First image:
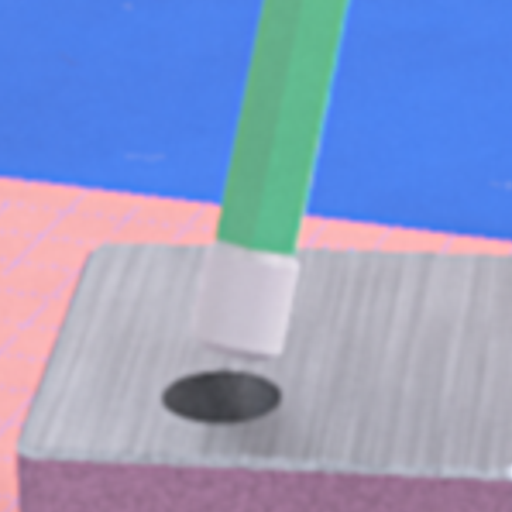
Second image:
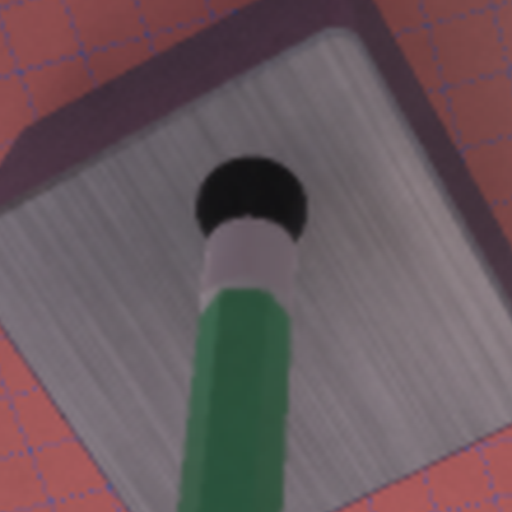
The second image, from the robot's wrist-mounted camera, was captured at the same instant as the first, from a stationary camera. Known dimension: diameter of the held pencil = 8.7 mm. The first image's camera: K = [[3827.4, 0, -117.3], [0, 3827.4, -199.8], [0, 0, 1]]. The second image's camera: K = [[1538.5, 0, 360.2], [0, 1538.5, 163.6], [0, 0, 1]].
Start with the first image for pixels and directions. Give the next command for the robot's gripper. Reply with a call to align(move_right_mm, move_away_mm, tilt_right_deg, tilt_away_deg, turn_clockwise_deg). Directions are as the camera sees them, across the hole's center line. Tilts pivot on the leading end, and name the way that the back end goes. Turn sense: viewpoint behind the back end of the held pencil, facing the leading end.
align(-1.2, -1.8, -14, -17, 0)
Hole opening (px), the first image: (221, 396)
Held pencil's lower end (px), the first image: (233, 352)
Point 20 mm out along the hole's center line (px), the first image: (214, 198)
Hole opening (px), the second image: (251, 209)
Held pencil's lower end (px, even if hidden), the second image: (251, 243)
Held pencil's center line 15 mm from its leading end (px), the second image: (242, 356)
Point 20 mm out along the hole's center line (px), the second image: (240, 288)
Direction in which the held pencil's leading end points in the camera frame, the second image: [0.00, -0.65, 0.76]
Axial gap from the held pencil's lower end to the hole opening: 3.7 mm
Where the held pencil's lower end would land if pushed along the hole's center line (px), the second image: (253, 229)
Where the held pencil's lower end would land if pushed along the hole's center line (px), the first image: (234, 387)
